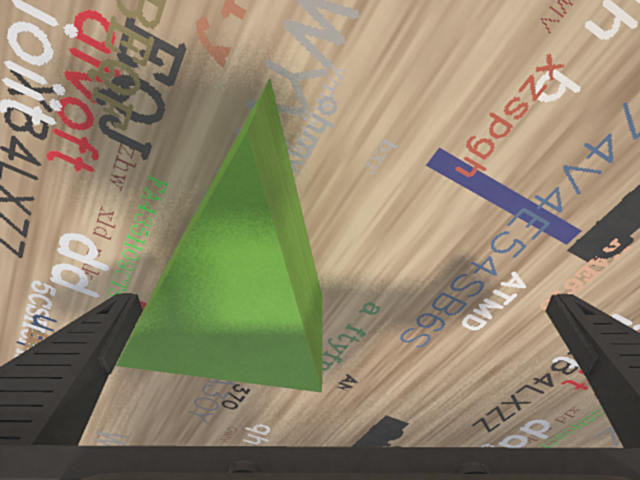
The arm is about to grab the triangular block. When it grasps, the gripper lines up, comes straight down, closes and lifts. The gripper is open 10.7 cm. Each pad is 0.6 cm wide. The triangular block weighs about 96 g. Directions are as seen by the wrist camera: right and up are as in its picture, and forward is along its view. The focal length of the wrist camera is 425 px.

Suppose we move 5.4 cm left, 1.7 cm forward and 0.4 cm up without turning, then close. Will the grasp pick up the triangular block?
Yes.

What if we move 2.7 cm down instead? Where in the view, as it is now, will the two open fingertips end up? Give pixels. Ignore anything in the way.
(140, 405) and (547, 407)

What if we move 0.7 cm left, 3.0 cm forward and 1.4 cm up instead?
(157, 246) and (478, 246)
